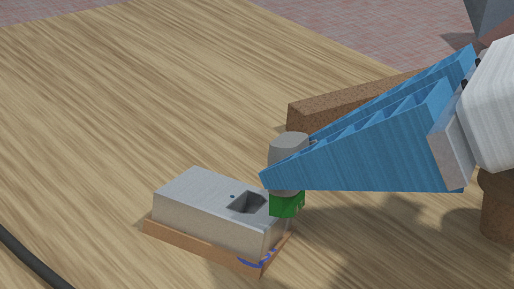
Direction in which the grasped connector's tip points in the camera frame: [0.00, 0.94, 0.34]

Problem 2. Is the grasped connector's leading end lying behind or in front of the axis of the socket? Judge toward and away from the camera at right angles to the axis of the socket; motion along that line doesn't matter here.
In front

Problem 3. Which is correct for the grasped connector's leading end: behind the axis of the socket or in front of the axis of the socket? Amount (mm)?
In front, 5.7 mm
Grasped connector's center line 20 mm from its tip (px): (288, 164)

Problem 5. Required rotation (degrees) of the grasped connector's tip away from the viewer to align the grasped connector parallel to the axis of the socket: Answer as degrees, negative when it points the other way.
4

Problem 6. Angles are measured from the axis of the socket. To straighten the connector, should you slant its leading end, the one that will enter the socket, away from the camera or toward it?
away
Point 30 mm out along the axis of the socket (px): (258, 139)
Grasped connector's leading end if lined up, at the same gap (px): (249, 196)
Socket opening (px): (248, 202)

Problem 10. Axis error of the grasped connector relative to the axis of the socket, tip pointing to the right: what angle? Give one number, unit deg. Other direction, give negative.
8
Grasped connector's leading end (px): (288, 209)
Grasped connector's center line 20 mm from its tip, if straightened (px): (296, 166)

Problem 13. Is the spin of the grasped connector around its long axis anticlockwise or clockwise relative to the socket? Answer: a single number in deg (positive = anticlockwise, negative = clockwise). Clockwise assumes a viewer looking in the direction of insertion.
1
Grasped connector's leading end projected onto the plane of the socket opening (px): (287, 216)
